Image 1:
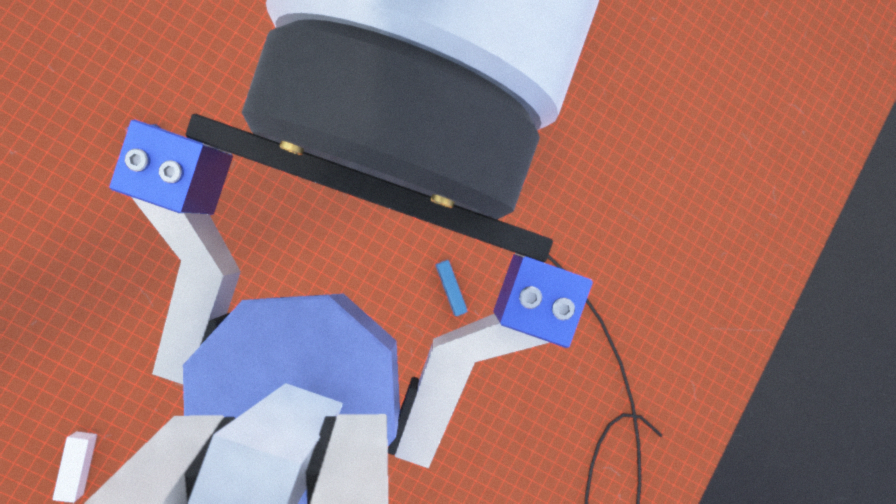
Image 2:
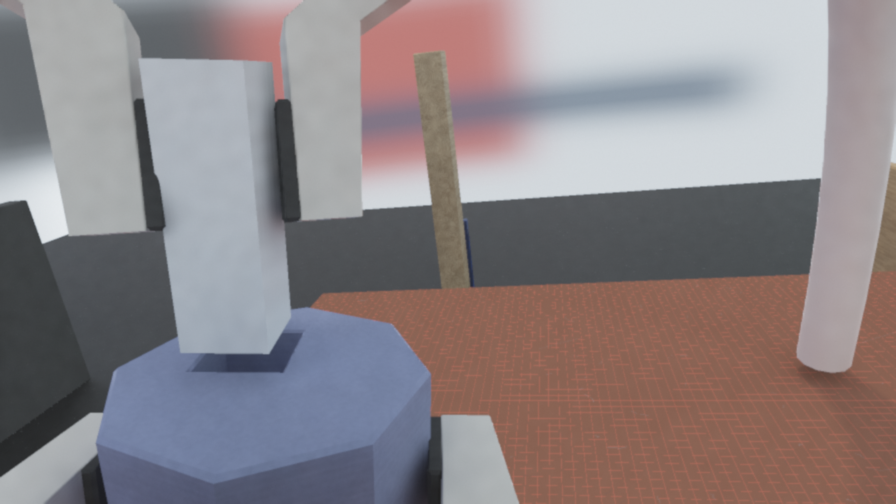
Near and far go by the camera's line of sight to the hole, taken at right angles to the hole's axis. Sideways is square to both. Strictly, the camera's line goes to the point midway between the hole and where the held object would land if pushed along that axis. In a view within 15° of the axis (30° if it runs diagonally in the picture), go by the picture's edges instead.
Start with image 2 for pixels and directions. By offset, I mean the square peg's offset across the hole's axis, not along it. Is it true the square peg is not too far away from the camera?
Yes

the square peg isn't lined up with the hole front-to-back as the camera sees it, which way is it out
forward, toward the camera

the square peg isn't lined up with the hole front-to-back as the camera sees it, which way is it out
forward, toward the camera

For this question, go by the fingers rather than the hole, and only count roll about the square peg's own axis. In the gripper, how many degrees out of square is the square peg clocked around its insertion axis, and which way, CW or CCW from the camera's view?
19° CW

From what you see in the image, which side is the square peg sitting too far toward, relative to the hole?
The left

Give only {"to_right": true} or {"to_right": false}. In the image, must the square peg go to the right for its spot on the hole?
{"to_right": true}

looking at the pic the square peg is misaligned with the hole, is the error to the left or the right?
to the left
